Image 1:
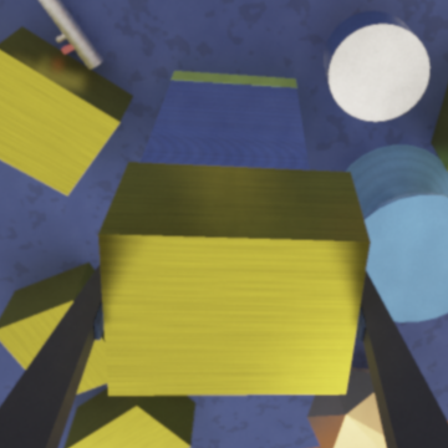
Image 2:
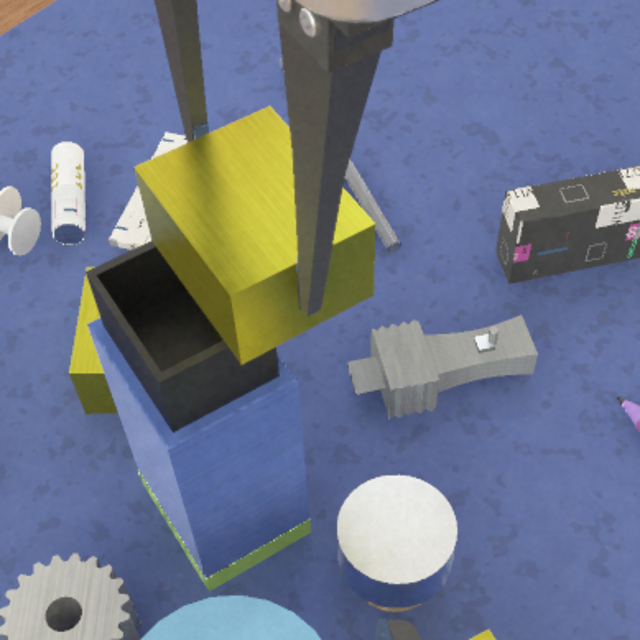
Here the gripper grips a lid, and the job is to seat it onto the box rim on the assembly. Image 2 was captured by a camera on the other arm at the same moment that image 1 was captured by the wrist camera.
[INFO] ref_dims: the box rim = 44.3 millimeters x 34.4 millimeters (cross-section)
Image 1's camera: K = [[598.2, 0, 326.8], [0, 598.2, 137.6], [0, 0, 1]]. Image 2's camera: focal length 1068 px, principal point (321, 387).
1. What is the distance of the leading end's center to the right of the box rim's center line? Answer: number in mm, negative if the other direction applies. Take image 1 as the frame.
4.3
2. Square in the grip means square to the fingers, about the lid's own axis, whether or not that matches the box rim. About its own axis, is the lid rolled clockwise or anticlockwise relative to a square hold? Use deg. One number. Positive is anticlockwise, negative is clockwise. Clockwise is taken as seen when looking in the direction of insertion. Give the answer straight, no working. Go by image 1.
0
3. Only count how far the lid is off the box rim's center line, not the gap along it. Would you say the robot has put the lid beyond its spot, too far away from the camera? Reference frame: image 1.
No
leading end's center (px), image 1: (238, 239)
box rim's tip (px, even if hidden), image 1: (216, 309)
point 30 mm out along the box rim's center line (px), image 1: (207, 403)
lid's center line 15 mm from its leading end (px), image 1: (236, 278)
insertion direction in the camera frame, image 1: [-0.10, -0.43, 0.90]
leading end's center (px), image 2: (260, 268)
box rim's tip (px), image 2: (177, 297)
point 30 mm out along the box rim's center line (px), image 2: (160, 222)
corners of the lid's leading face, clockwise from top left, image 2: (151, 240), (276, 181), (374, 296), (241, 365)
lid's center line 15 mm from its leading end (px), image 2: (255, 231)
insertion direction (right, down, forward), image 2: [0.03, 0.55, 0.83]
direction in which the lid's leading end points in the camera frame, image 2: [0.03, 0.55, 0.83]
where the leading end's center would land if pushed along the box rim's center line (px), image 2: (260, 271)
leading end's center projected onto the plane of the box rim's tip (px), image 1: (238, 235)
